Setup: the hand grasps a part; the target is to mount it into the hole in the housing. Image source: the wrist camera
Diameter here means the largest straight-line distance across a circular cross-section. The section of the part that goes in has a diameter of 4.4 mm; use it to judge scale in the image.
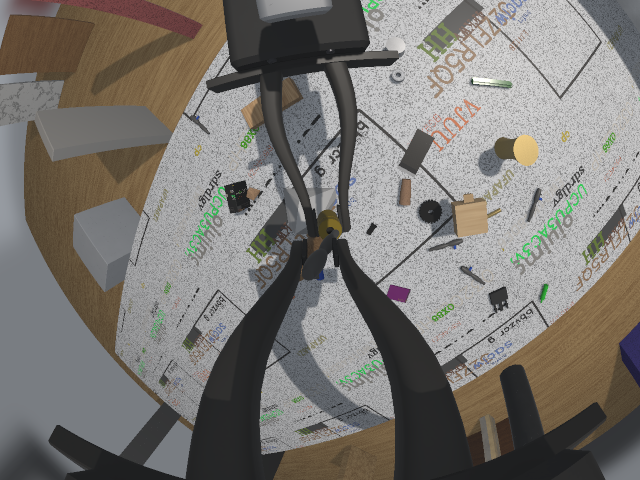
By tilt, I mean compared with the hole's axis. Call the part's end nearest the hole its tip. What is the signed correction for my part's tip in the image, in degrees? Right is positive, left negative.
-19°
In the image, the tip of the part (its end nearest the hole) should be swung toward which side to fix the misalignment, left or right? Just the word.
left
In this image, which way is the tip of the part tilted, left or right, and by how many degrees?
Right, 19 degrees
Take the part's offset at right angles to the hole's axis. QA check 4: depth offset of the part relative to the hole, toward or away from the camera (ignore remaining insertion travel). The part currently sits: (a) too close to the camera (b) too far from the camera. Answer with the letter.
a
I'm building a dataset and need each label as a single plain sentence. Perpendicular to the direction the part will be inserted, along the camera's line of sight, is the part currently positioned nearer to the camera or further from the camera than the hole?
It is positioned nearer to the camera.
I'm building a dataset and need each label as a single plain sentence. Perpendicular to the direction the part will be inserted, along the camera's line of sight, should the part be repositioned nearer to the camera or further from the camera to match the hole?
It should be repositioned further from the camera.
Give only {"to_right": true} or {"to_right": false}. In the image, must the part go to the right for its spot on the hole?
{"to_right": false}
